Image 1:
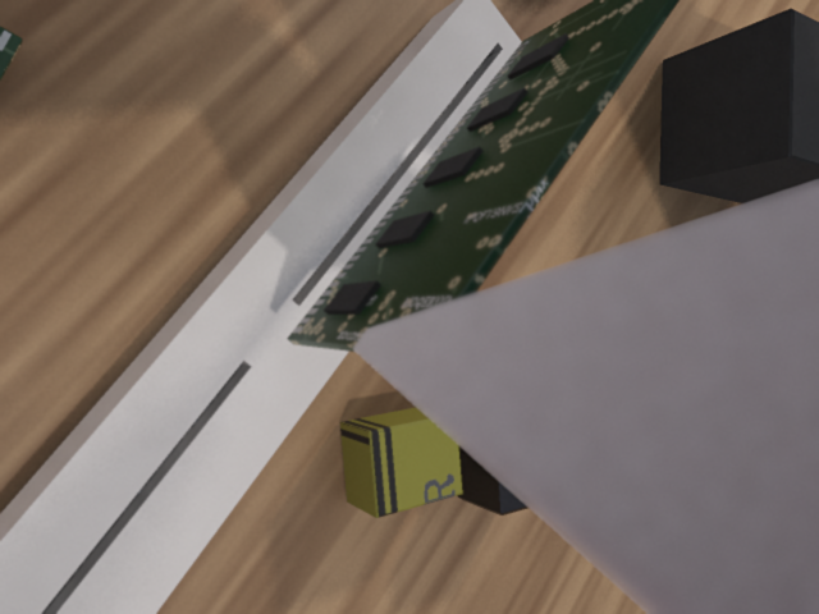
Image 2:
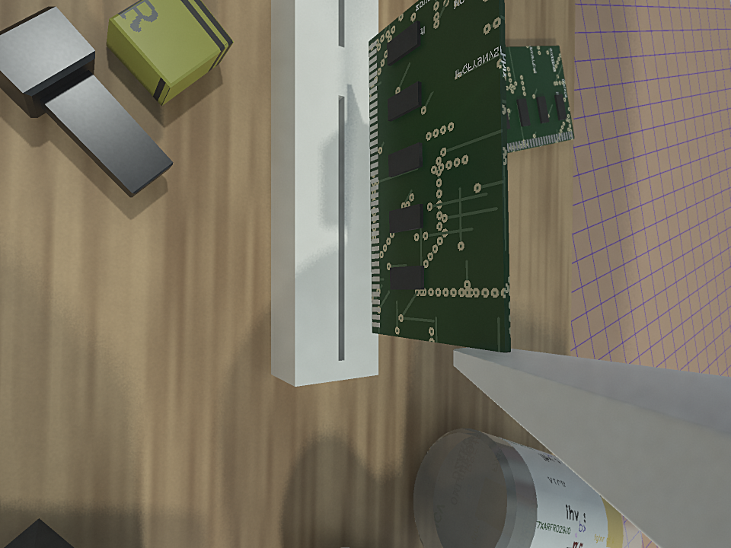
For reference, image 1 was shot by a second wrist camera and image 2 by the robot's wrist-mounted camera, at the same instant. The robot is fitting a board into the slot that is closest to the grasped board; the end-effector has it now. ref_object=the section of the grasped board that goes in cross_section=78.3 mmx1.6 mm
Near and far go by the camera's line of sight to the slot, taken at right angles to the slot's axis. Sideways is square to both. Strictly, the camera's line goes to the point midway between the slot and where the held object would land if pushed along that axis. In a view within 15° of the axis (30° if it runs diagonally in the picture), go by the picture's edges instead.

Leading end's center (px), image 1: x=419, y=177
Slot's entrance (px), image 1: x=407, y=162
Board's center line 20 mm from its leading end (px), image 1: x=481, y=155
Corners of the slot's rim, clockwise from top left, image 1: x=494, y=46, x=500, y=52, x=303, y=301, x=296, y=294
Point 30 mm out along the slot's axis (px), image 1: x=495, y=126
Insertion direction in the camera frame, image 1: [-0.51, 0.01, 0.86]
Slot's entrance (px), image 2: x=341, y=228
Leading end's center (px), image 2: x=372, y=186
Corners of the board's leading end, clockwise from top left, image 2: x=368, y=48, x=373, y=49, x=376, y=326, x=371, y=326
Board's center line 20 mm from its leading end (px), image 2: x=420, y=170
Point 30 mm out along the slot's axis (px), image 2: x=401, y=217
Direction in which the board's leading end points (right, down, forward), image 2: [-0.55, 0.02, 0.83]
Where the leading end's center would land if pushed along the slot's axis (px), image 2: x=343, y=195
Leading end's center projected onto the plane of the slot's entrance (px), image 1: x=379, y=192
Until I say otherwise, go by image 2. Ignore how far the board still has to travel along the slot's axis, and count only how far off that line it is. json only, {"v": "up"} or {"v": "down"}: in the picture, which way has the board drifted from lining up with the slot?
{"v": "up"}
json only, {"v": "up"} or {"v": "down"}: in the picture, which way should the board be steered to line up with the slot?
{"v": "down"}
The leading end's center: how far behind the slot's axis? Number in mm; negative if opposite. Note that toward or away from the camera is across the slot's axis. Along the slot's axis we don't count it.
3.5
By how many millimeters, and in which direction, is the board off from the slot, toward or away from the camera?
3.5 mm away from the camera
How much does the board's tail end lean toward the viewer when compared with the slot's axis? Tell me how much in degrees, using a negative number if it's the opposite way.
-1.2
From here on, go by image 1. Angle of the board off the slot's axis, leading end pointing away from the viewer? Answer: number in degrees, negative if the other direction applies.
1.6
